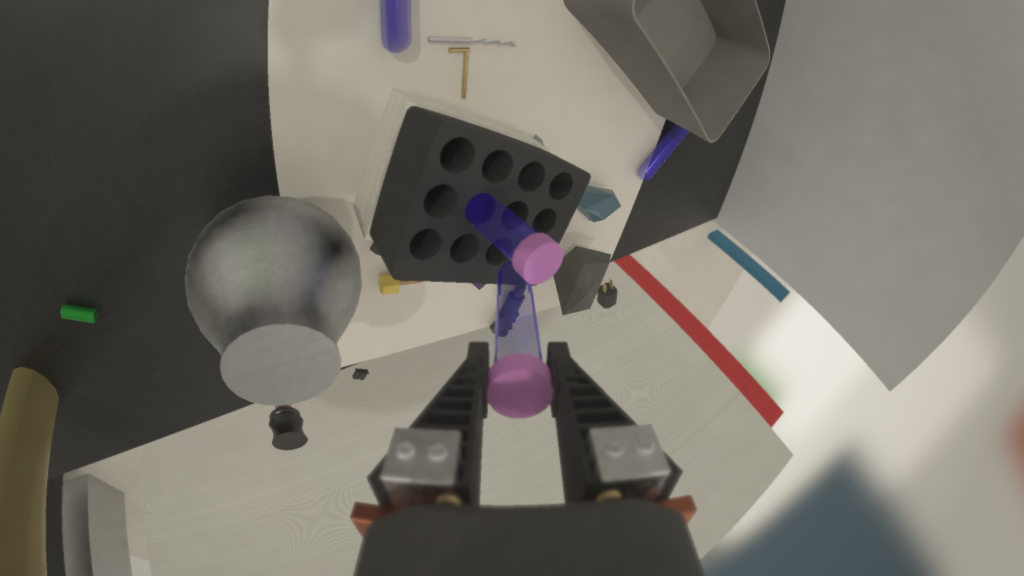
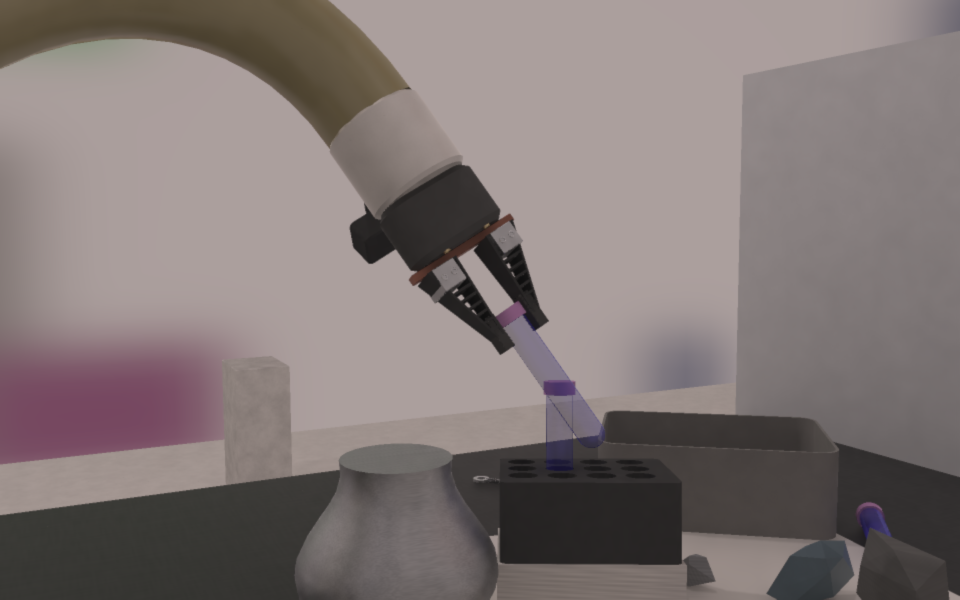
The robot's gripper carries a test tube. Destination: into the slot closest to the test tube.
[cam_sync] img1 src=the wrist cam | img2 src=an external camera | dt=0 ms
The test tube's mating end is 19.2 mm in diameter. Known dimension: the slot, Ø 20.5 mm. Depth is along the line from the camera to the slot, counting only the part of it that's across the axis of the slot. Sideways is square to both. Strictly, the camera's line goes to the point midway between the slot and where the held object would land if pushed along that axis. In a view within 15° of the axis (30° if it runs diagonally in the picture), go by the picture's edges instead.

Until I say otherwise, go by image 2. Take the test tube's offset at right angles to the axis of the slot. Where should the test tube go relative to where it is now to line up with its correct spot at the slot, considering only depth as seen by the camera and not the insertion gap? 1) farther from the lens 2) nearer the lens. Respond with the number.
1
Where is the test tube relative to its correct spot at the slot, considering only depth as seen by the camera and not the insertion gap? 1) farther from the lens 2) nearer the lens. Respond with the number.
2
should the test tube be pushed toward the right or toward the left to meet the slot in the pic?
toward the right
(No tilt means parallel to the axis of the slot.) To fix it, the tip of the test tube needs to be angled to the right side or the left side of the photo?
It needs to be angled to the left side.
